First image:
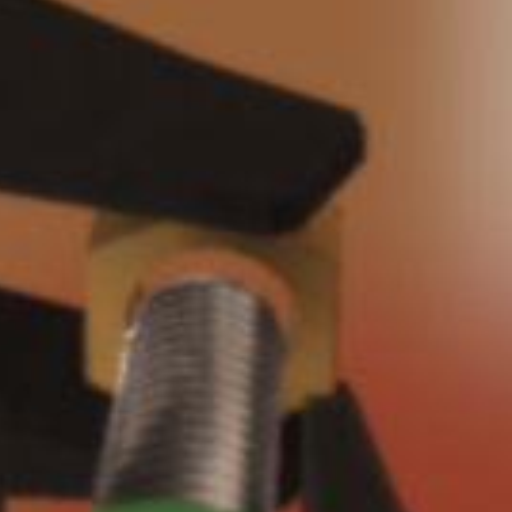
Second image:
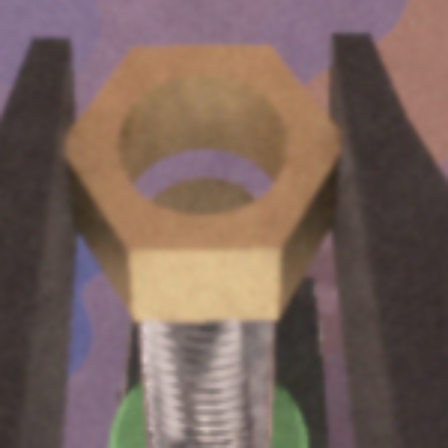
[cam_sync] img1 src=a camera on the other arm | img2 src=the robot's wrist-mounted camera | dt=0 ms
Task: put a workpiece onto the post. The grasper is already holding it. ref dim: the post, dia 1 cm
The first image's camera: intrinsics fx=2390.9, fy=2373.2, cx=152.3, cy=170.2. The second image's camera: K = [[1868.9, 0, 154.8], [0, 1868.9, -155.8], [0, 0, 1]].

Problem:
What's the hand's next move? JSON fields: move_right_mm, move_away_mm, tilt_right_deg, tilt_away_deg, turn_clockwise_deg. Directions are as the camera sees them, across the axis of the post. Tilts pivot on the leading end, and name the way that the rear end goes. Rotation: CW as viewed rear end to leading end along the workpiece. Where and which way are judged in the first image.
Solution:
{"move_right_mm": -0.2, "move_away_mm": 0.0, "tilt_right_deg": 0, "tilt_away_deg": 0, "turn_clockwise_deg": 0}
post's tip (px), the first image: [206, 337]
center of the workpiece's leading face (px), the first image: [211, 325]
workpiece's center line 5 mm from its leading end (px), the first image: [216, 288]
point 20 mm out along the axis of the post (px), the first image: [225, 198]
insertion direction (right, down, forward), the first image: [-0.09, 0.43, -0.90]
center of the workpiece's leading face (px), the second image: [204, 217]
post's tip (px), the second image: [204, 232]
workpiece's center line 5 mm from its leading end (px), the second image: [203, 174]
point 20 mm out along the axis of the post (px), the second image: [201, 50]
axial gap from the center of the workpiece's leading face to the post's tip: 0.16 cm
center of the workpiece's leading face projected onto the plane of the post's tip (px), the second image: [204, 230]
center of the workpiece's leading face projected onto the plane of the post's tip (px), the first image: [210, 338]

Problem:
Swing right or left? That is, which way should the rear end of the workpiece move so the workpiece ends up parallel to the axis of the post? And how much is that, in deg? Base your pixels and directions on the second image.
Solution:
0.0°
